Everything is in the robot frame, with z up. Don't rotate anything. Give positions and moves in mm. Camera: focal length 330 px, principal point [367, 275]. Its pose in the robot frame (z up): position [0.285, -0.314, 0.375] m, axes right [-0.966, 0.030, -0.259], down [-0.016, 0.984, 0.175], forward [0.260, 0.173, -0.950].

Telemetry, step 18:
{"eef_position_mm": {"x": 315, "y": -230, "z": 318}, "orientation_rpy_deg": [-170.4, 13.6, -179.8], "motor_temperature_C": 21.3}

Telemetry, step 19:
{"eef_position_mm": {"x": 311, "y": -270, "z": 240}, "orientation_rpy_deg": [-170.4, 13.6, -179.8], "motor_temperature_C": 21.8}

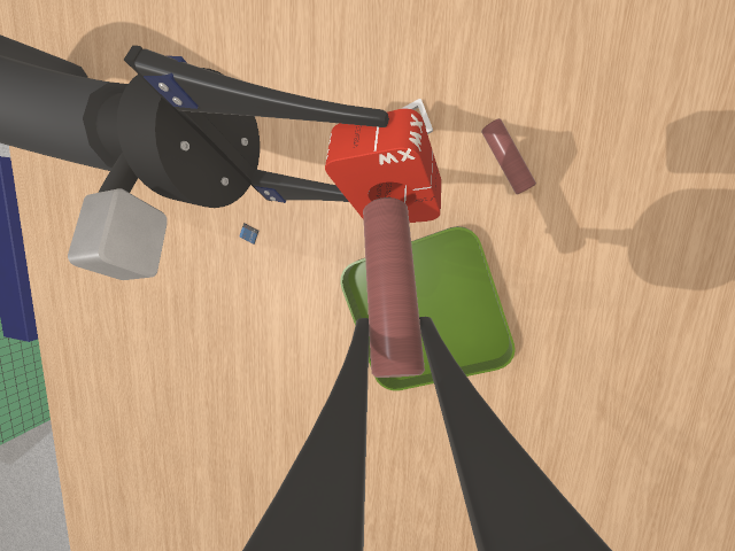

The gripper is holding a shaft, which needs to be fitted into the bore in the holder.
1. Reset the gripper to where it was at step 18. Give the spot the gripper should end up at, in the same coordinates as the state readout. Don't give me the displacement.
{"x": 315, "y": -230, "z": 318}
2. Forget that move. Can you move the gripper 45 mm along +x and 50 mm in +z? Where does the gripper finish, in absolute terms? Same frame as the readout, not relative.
{"x": 356, "y": -270, "z": 290}
